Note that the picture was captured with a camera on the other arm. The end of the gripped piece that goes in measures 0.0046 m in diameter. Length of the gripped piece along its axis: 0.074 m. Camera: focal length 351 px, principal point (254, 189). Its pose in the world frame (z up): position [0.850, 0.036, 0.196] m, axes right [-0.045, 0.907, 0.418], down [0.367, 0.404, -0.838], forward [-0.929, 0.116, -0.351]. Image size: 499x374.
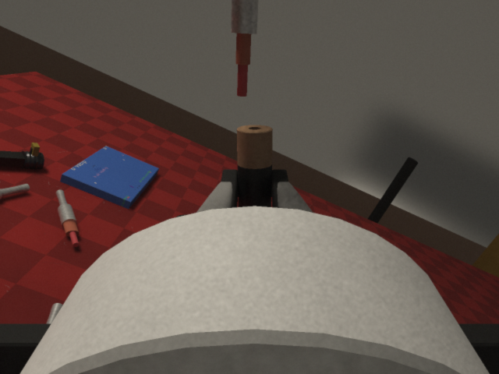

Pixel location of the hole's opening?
(254, 128)

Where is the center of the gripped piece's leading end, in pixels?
(241, 95)

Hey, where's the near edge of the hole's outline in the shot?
(254, 129)

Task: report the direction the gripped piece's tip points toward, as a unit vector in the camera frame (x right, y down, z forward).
[-0.05, 0.91, 0.42]

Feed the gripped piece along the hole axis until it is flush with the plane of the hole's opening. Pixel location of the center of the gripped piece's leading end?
(242, 117)

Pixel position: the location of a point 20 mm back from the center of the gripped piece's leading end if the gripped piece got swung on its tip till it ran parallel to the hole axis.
(241, 49)

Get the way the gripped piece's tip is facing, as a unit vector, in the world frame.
[-0.05, 0.37, -0.93]

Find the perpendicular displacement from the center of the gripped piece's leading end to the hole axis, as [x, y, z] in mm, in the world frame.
[24.8, 6.4, 3.0]

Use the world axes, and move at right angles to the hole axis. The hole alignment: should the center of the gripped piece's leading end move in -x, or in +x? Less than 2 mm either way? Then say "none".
+x

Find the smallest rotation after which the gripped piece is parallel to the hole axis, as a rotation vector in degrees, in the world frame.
[3, -3, -1]

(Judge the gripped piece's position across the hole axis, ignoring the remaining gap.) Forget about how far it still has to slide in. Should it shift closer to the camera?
Yes

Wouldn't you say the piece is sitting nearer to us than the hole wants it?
No

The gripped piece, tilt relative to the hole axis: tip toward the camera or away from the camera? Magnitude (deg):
3° away

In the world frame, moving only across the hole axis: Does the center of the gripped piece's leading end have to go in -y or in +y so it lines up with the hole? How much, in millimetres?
6.4 mm +y

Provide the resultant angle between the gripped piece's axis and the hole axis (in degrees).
4
